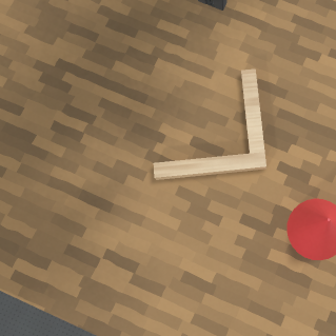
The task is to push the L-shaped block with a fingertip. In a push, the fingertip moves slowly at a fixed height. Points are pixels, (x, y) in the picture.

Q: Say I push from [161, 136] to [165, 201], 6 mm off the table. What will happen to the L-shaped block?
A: It slides, and turns counterclockwise by about 25° (seen from above).
